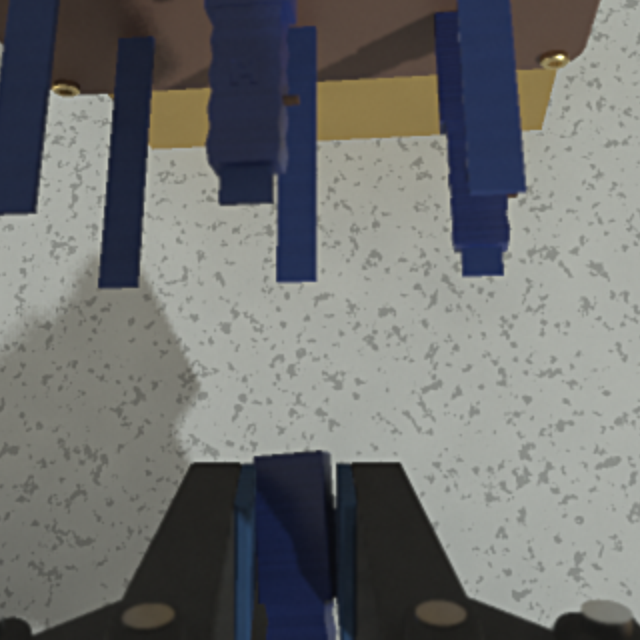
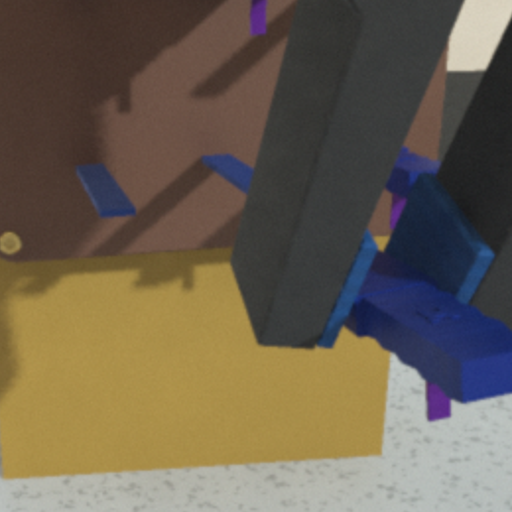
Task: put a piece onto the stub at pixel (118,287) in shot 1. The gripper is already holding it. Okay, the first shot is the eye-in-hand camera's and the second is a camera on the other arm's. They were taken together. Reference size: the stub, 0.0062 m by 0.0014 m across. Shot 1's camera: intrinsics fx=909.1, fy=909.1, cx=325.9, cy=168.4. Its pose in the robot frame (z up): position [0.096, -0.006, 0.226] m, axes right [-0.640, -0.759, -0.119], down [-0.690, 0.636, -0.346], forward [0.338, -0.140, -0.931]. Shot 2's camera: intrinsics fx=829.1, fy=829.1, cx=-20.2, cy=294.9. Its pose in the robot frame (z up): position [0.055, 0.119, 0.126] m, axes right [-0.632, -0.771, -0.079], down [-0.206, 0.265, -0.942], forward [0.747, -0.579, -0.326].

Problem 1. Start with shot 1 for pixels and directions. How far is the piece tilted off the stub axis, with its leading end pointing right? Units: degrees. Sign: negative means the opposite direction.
-4
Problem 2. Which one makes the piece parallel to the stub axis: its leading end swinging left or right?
Right
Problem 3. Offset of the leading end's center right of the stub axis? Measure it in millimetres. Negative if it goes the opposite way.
27
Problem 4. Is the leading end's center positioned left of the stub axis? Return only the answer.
No
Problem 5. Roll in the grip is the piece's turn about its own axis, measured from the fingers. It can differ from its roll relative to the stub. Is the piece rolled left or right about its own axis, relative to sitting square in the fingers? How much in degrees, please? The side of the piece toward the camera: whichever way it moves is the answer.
Left, 16 deg
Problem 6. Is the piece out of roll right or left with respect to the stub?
Left
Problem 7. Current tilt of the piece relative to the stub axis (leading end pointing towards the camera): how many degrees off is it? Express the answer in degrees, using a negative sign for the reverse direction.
-1
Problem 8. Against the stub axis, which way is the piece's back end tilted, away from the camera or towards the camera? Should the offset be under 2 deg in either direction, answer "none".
none
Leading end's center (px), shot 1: x=291, y=453
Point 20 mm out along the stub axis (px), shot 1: x=108, y=418
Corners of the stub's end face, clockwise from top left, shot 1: x=97, y=287, x=136, y=285, x=138, y=287, x=100, y=289
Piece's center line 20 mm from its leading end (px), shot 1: x=299, y=601
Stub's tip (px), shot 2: x=118, y=213
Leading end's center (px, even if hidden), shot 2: x=327, y=264
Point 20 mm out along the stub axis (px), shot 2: x=137, y=243
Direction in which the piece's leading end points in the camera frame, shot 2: [-0.06, -0.32, 0.94]
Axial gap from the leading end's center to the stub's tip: 25 mm
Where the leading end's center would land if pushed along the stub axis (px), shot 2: x=272, y=222
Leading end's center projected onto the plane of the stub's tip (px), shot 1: x=293, y=287
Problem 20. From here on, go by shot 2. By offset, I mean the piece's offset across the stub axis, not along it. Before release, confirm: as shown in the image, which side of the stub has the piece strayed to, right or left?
Right
